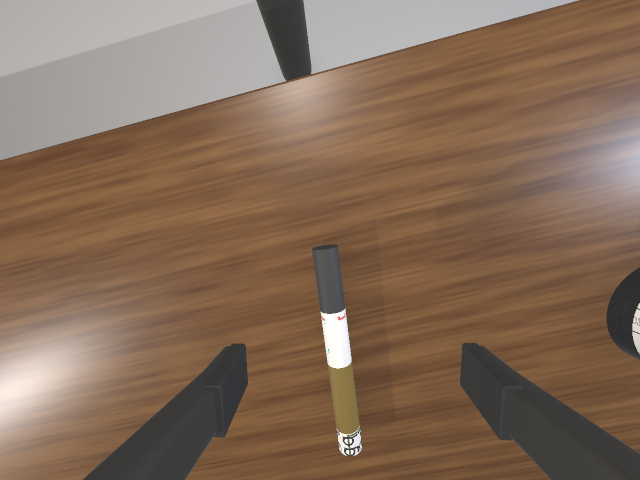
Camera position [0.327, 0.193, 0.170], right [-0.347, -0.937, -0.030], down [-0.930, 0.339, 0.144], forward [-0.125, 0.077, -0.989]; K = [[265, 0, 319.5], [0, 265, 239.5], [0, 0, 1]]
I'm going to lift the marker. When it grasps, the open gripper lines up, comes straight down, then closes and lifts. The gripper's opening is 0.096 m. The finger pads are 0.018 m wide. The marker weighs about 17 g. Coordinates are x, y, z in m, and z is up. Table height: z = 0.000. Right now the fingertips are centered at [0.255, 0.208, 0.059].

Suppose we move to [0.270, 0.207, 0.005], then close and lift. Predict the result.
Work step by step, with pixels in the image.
Open fingertips: [265, 293] and [414, 291]
Their height above the table: 0.005 m
Way in: clear.
The fingers overlap it by 0.011 m from their tips.
Width at the pads: 0.016 m
Once gripped, the pads press on it head-on.
Weight: about 17 g
Center of mass: [338, 351], 0.039 m horizontally from the middle of where it's gripped
The pads can hold that.
Answer: It's held firmly, and lifts cleanly.

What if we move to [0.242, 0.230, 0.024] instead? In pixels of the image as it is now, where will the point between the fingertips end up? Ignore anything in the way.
[319, 359]
